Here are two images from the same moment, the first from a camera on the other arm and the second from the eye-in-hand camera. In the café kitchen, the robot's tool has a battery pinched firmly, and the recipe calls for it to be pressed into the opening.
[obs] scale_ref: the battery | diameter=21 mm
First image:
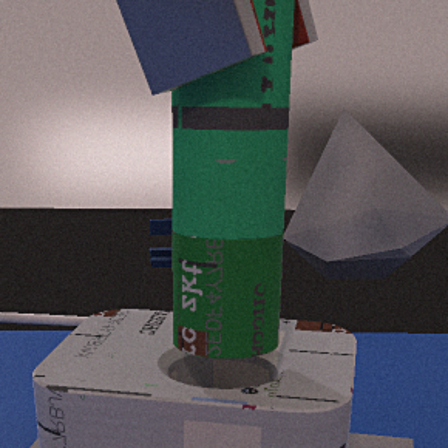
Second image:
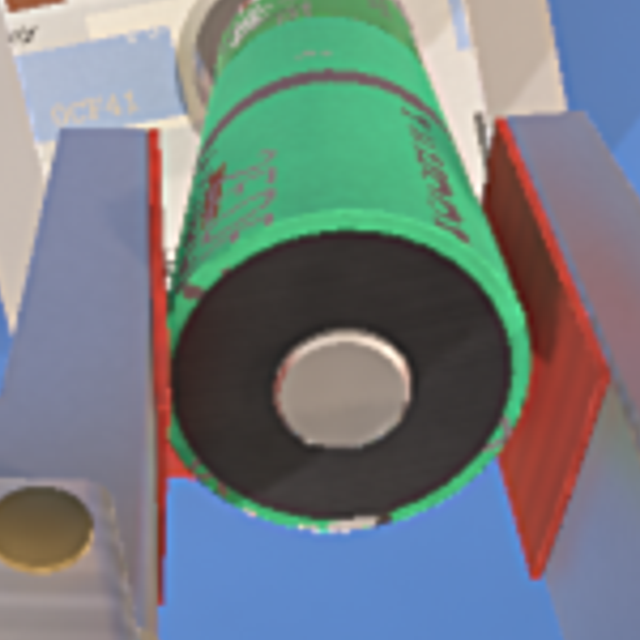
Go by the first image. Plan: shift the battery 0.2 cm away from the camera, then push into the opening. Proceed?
No. Tilt the battery's back end 4° toward the camera, pivoting on its tip. Then make that move, and guide it straight in.
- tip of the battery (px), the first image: (225, 344)
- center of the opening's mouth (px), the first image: (223, 362)
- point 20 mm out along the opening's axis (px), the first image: (224, 266)
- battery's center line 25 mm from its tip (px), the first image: (228, 215)
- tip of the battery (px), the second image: (317, 65)
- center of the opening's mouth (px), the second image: (296, 66)
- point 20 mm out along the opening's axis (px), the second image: (312, 114)
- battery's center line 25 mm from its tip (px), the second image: (323, 138)
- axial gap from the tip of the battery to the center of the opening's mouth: 0.5 cm
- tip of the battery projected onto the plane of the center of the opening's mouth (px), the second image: (313, 55)
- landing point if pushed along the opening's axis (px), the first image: (225, 366)
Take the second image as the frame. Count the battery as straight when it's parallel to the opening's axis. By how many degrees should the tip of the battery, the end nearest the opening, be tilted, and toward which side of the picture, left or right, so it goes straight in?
4° to the left
